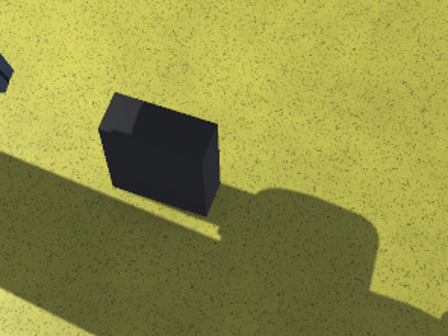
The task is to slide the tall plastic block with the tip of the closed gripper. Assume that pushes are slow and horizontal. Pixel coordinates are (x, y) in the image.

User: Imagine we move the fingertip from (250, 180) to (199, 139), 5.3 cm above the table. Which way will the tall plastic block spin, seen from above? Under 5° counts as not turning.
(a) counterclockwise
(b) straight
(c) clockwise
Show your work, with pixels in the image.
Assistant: In the image, it goes mostly left.
The center of mass is at (162, 156). Projected to the push's height, it's at (161, 149).
The push's line passes above the center of mass.
Pushing left, above the center of mass, turns it counterclockwise.
Answer: a
